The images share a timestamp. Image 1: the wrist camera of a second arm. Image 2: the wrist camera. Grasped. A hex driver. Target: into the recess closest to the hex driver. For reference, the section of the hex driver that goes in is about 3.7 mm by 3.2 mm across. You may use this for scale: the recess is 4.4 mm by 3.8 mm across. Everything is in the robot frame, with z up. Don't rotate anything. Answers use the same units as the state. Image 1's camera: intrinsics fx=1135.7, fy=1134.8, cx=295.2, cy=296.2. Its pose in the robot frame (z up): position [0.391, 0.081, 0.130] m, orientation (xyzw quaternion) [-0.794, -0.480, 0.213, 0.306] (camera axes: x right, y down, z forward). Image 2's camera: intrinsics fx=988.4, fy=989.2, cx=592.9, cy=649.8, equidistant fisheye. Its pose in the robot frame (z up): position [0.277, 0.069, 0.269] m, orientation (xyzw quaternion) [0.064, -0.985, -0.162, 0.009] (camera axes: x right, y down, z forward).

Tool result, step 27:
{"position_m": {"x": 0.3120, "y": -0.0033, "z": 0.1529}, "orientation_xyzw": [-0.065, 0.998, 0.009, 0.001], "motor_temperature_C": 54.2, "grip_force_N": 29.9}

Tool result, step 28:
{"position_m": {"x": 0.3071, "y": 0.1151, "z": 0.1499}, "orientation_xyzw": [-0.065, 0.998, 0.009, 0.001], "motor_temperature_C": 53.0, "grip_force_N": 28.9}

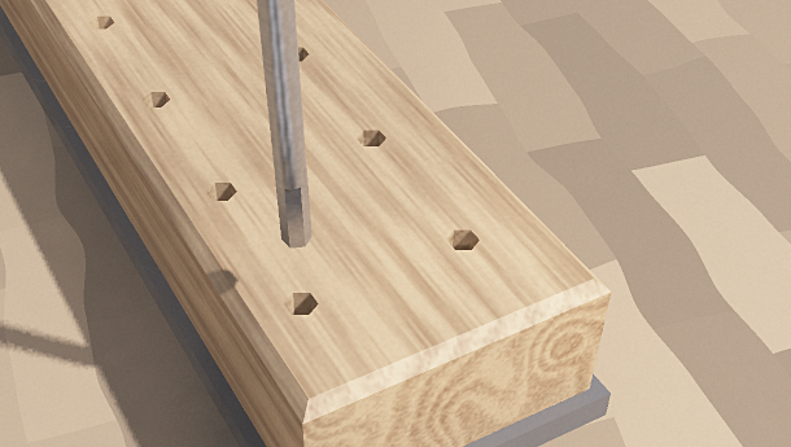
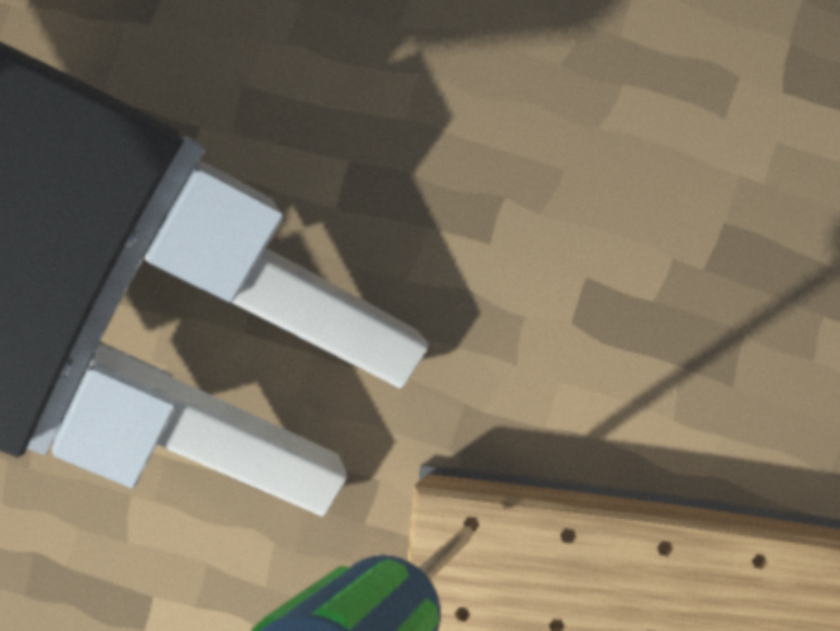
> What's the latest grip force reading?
28.9 N
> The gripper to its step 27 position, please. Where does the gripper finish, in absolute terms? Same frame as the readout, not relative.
{"x": 0.3120, "y": -0.0033, "z": 0.1529}
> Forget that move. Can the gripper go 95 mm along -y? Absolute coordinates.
{"x": 0.3071, "y": 0.0201, "z": 0.1499}
